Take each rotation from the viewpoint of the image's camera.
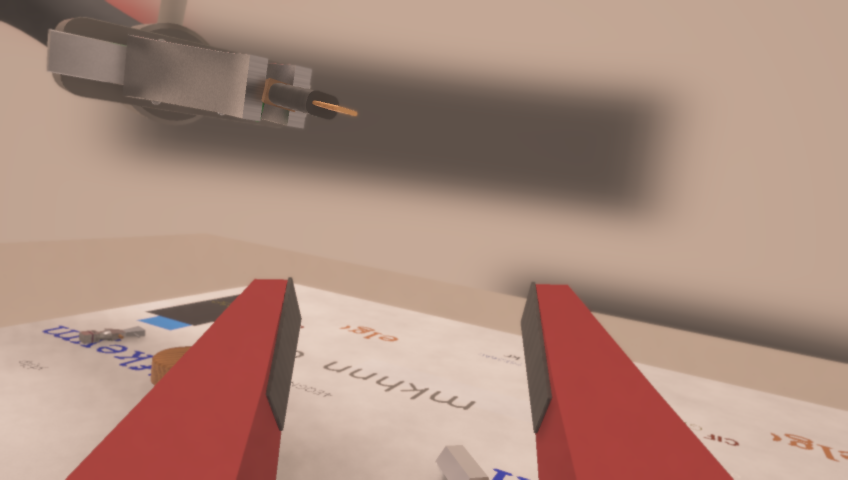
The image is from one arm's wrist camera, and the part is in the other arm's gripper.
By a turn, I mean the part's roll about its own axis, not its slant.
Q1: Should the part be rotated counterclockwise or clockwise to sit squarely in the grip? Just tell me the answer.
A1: Counterclockwise
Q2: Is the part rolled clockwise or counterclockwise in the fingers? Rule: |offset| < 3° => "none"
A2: Clockwise
